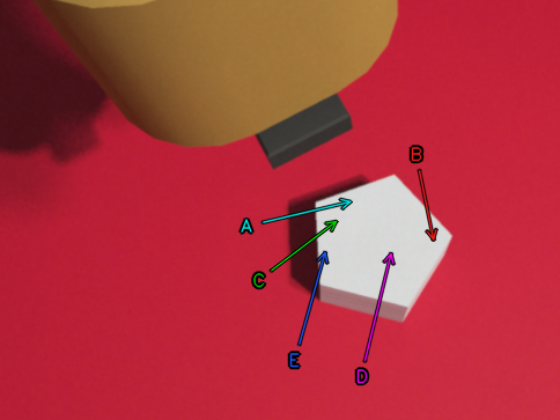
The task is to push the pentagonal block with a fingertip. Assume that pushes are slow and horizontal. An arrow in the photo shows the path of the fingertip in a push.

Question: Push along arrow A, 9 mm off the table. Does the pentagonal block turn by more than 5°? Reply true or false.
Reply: true
